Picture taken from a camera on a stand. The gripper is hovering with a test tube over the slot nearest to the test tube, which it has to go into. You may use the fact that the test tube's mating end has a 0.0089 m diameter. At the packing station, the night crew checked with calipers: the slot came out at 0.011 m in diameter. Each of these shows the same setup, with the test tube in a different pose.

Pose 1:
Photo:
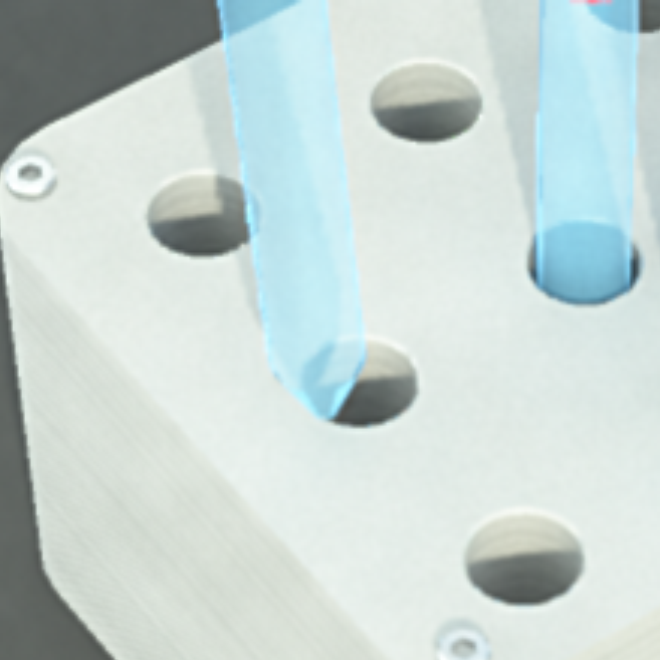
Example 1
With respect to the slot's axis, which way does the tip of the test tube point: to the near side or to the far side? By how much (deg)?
2 degrees to the far side
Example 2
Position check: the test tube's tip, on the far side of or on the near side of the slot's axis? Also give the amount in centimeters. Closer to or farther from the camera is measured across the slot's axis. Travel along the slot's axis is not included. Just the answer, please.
0.4 cm to the near side
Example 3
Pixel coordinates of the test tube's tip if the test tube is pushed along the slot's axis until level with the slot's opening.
(324, 412)

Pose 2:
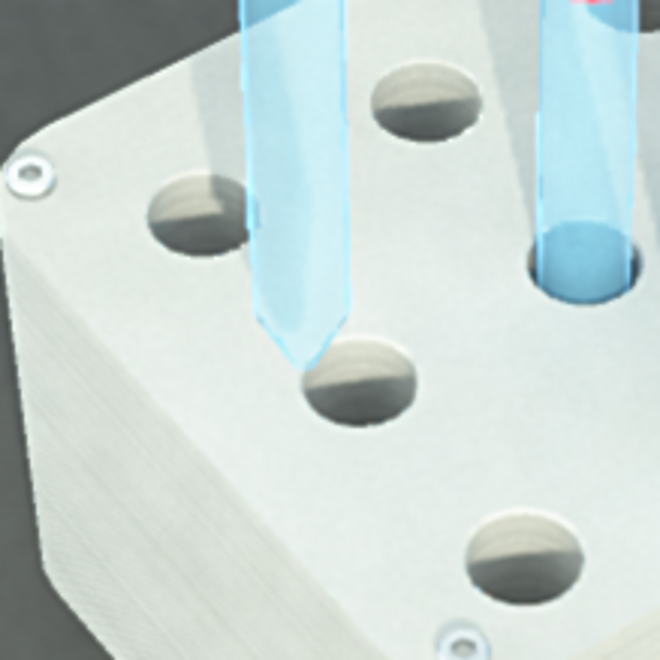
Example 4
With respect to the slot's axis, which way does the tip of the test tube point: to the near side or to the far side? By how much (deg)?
0 degrees
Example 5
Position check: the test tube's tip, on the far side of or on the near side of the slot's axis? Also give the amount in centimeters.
0.2 cm to the near side
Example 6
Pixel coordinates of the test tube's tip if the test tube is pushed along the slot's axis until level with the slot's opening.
(305, 397)

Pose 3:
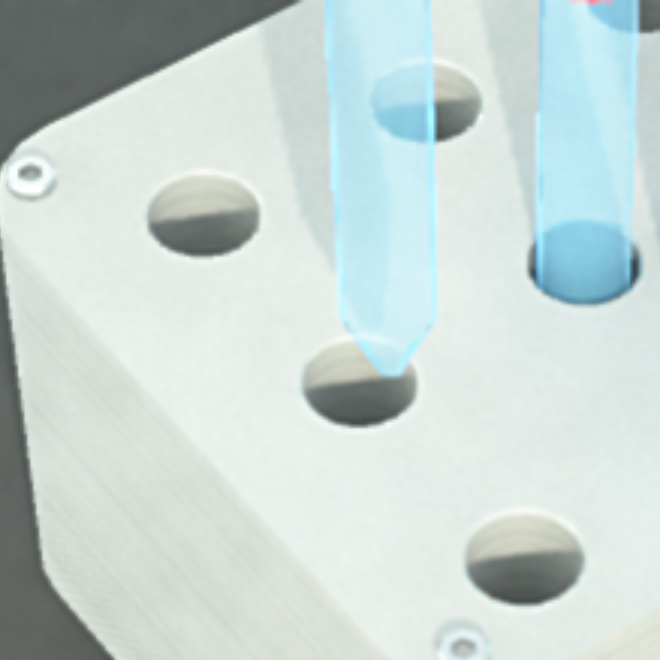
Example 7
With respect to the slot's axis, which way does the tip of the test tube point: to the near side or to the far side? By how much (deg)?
0 degrees
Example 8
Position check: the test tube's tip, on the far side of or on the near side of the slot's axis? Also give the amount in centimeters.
0.4 cm to the near side
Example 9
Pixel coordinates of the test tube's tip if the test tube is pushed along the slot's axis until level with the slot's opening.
(391, 411)

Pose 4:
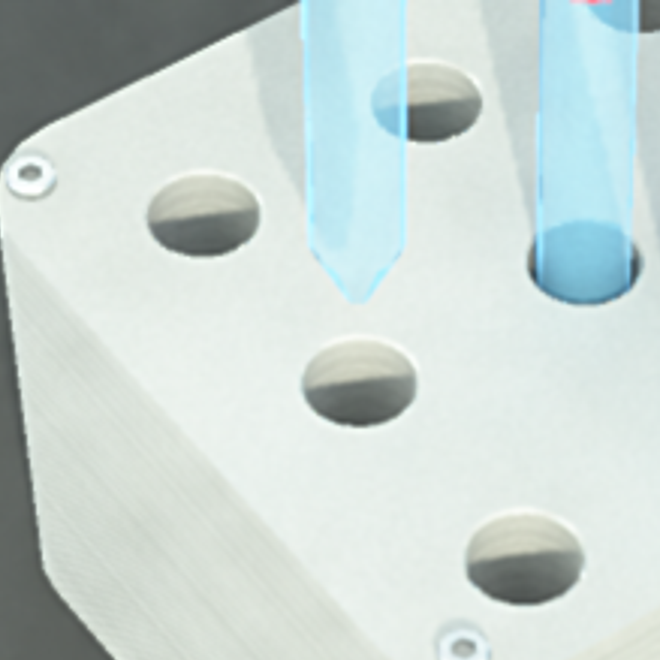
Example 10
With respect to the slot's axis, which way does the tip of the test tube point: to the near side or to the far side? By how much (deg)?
1 degree to the far side
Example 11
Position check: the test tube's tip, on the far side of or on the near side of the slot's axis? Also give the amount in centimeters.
0.4 cm to the far side
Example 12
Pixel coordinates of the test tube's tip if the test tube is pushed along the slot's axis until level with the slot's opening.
(359, 348)

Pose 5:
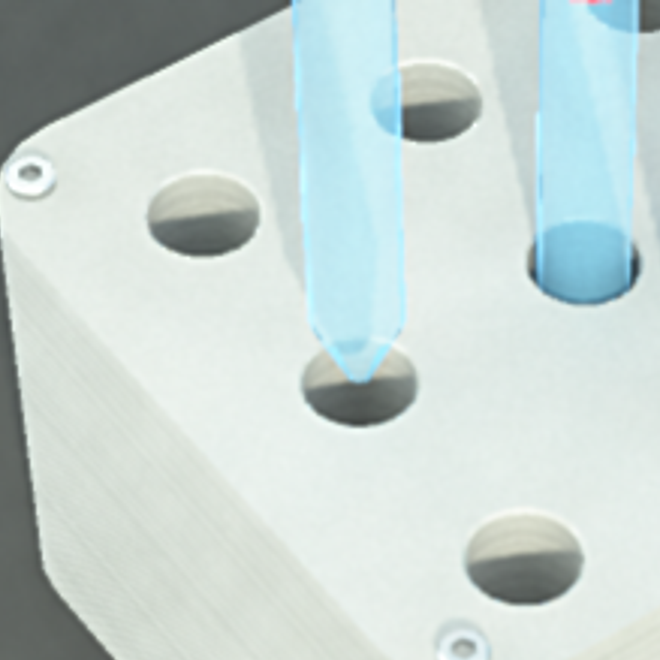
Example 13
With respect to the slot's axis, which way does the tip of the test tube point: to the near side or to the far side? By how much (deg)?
0 degrees
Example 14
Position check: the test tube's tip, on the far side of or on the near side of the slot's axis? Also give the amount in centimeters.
0.0 cm
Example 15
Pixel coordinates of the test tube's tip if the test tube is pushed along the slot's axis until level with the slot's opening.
(359, 380)
